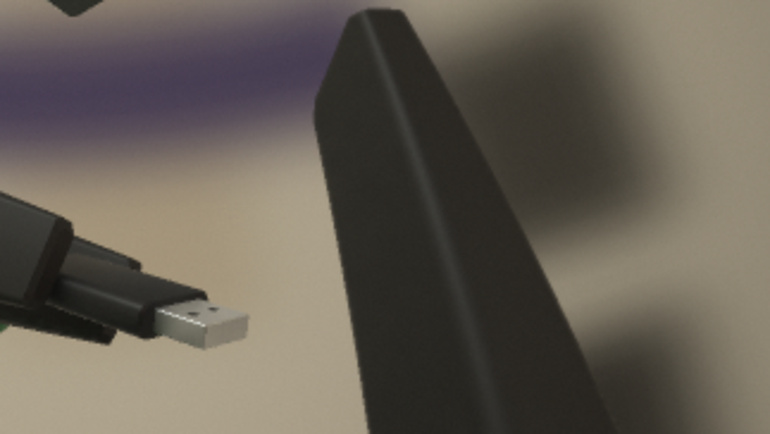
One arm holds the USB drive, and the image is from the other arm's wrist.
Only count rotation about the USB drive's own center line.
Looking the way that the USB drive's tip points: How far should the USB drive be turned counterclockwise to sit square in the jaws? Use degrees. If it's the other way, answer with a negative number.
28
